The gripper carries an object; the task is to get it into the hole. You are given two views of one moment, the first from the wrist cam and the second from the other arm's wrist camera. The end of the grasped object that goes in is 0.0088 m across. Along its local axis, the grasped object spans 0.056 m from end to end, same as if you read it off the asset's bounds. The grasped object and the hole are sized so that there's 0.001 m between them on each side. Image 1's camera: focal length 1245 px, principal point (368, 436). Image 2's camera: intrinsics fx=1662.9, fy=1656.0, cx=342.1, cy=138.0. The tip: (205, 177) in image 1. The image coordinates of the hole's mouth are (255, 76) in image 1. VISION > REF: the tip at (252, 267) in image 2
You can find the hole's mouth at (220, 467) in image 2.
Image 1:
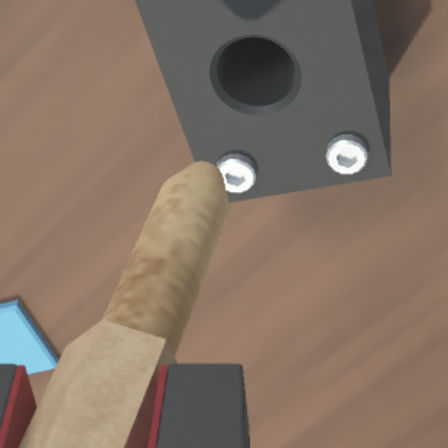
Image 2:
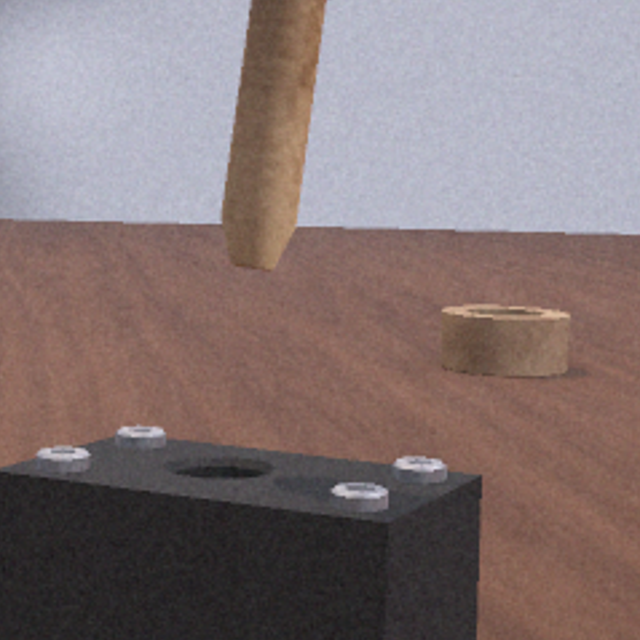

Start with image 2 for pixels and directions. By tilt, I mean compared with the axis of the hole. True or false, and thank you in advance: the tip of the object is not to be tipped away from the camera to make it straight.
False
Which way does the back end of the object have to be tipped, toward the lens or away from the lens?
Toward the lens
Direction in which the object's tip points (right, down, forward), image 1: [0.16, -0.74, 0.66]
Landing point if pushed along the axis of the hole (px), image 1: (219, 78)
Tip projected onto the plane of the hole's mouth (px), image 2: (245, 460)
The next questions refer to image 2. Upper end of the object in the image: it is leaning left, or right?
right
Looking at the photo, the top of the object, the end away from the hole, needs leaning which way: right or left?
left
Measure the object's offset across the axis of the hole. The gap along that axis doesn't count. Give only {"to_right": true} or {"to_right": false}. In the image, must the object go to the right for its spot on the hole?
{"to_right": false}
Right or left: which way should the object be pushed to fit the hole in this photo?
It should be pushed to the left.
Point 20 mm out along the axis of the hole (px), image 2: (226, 290)
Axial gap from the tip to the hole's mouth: 22.3 mm
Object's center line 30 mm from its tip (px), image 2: (286, 14)
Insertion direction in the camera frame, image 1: [0.00, -0.75, 0.66]
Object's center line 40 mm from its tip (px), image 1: (110, 406)
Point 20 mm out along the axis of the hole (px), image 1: (246, 163)
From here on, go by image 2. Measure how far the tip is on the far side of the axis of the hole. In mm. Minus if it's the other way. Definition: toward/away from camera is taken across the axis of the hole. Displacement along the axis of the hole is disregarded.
+4.1
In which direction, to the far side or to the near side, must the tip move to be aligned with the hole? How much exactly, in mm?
Near side, 4.1 mm
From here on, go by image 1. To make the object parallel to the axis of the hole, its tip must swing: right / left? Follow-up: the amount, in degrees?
Left, 9 deg
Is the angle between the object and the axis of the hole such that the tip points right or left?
Right
